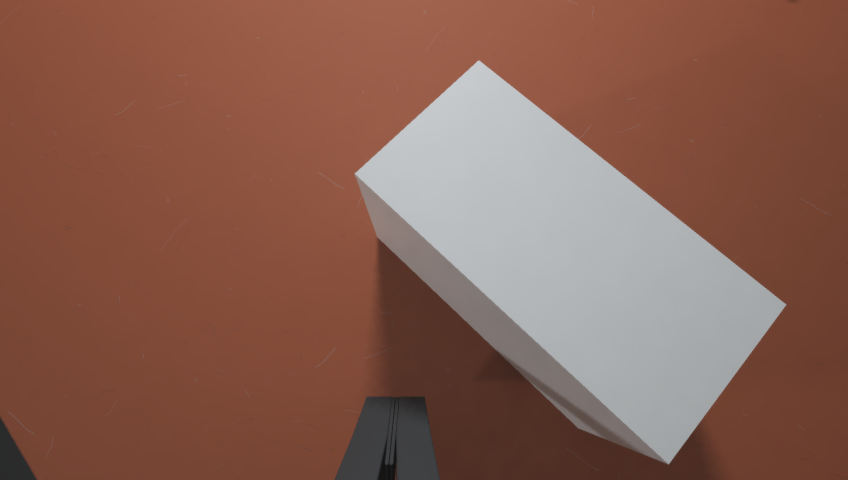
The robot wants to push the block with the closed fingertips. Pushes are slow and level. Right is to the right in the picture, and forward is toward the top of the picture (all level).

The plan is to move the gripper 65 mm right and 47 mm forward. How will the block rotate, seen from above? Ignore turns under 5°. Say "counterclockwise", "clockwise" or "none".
counterclockwise
